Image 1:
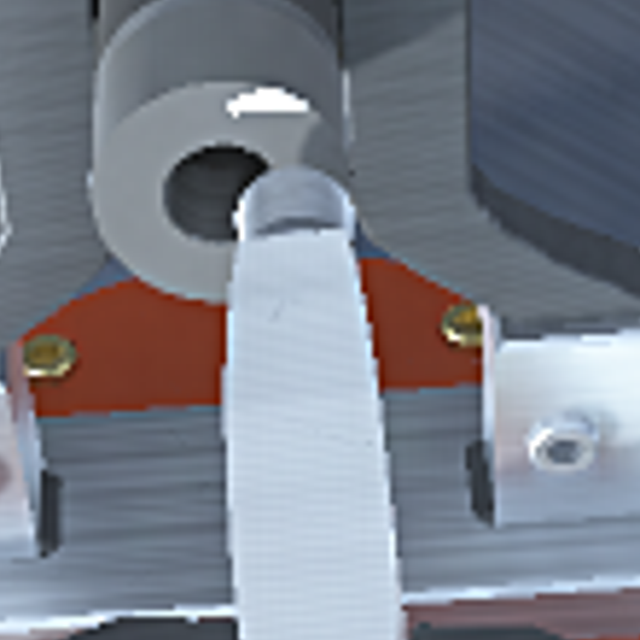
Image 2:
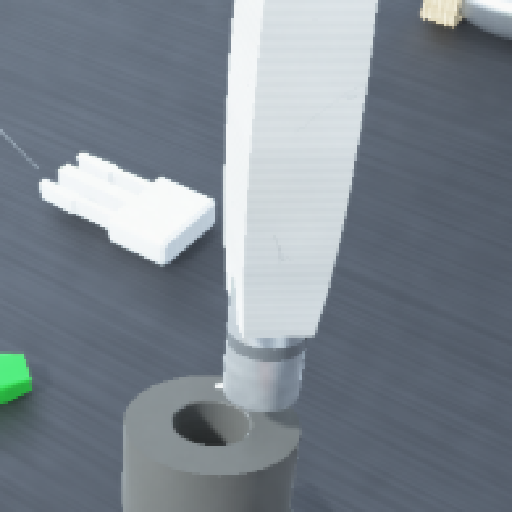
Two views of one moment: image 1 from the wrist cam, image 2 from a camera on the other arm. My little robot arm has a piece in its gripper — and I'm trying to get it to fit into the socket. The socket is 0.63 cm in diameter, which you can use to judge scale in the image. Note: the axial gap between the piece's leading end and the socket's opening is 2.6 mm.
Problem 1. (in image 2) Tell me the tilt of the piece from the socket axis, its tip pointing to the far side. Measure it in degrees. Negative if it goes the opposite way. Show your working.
If it were straight, the piece would be seen about 58° from end-on
It's seen about 58° from end-on
Its back end leans 58 - 58 = 0°
=> 0
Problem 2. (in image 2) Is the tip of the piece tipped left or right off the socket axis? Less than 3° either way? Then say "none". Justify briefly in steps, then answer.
Tip at (260, 392)
20 mm back along its center line: (287, 139)
If it were straight, that would be at (287, 139)
The difference has a component of 0.0 px right
At about 14.96 px/mm, that's 0.0 / 14.96 = 0.0 mm
Its back end leans asin(0.0 / 20) = 0° that way
=> none
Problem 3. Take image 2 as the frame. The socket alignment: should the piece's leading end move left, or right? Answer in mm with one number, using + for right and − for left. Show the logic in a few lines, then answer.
Tip at (260, 392), socket at (212, 422)
Gap along the axis ≈ 2.6 mm
Pushed straight in, it lands at (257, 419)
Its miss has a component of 45.4 px right
Scale that way ≈ 12.59 px/mm
Offset = 45.4 / 12.59 = 3.6 mm
=> -3.6
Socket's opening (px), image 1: (222, 195)
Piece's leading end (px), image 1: (293, 212)
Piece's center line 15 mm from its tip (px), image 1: (306, 397)
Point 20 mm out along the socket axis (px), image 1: (231, 442)
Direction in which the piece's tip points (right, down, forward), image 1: [0.01, -0.66, 0.75]
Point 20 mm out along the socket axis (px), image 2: (230, 178)
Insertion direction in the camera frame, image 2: [-0.01, 0.80, 0.60]
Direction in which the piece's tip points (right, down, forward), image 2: [-0.01, 0.80, 0.60]
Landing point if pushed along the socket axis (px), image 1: (291, 184)
